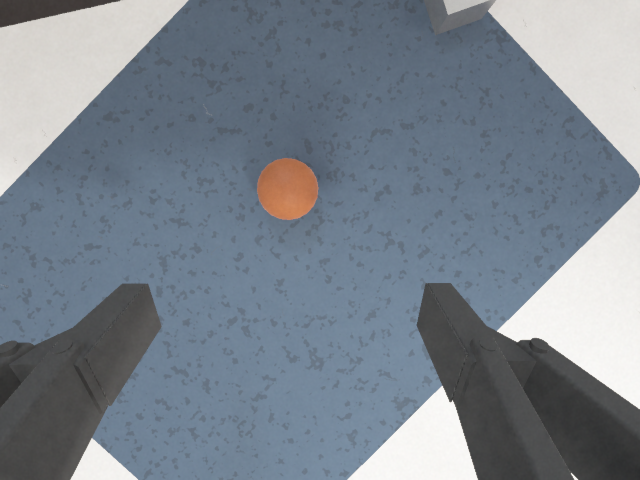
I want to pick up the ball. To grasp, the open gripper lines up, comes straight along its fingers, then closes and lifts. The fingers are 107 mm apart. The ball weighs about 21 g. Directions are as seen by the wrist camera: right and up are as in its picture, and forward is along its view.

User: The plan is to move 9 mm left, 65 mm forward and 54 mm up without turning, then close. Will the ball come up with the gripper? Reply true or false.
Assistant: false

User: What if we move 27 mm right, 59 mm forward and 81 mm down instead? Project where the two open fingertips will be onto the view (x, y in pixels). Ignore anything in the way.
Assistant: (254, 419) and (431, 417)

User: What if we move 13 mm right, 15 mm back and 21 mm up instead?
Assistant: (168, 256) and (470, 256)
